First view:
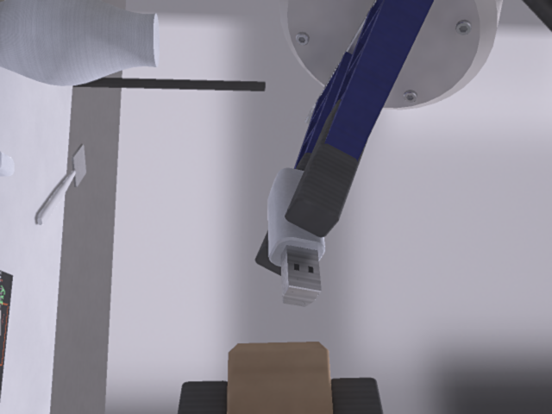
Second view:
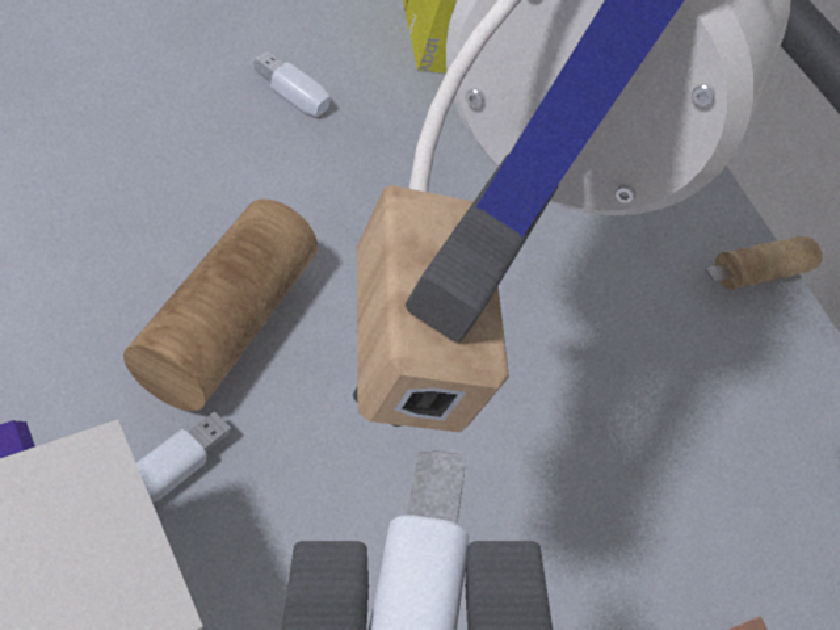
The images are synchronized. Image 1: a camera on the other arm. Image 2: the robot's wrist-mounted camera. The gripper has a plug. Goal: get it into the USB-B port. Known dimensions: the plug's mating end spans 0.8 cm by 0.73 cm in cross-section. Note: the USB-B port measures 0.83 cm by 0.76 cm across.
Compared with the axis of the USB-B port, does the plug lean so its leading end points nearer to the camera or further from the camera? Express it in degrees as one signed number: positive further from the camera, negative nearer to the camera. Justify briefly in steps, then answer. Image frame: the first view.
Leading end at [299, 297]
30 mm back along its center line: [293, 200]
If it were straight, that would be at [294, 185]
The difference has a component of 12.8 px further from the camera
At about 1.93 px/mm, that's 12.8 / 1.93 = 6.6 mm
Its rear end leans asin(6.6 / 30) = 13° that way, so its leading end points nearer to the camera
Answer: -13

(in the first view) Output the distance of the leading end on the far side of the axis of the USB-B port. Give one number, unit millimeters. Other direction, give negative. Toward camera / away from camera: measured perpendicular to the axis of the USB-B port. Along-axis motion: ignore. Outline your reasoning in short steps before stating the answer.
The first view: leading end at [299, 297], USB-B port at [281, 354]
The second view: leading end at [441, 463], USB-B port at [428, 403]
Let g be the gap along the axis, d the offset away from the first view's camera, and s the offset to the right in the first view
s ≈ 4.6 mm
In the first view it looks 12.5 mm out along the axis: 0.97 g - 0.26 d = 12.5
In the second view it looks 1.6 mm across the axis (right is positive): -0.92 d + 0.39 s = 1.6
Solving: g = 12.9 mm, d = 0.2 mm
Answer: 0.2

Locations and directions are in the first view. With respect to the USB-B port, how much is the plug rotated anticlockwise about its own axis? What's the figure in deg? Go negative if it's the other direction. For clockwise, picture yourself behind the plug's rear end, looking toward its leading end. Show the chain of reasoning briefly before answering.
Across its leading end, its midline runs from [283, 294] to [315, 300]
Matched to the USB-B port, that would run from [282, 298] to [316, 297]
So it's rolled about 19° anticlockwise
Answer: 19

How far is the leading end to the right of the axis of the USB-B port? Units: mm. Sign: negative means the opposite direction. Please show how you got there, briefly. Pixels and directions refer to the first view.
Leading end at [299, 297], USB-B port at [281, 354]
Gap along the axis ≈ 13.0 mm
Pushed straight in, it lands at [302, 353]
Its miss has a component of 20.9 px to the right
Scale that way ≈ 4.56 px/mm
Offset = 20.9 / 4.56 = 4.6 mm
Answer: 4.6

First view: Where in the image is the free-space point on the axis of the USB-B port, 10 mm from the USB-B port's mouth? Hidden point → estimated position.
[279, 310]

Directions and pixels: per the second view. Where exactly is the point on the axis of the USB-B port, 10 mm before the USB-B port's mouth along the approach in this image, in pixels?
[431, 458]

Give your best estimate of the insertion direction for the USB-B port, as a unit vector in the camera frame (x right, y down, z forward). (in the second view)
[-0.04, -0.83, 0.56]

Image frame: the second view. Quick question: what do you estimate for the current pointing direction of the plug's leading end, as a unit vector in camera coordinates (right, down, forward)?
[0.17, -0.78, 0.61]

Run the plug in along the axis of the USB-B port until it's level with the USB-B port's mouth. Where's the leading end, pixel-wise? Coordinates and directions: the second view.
[437, 389]
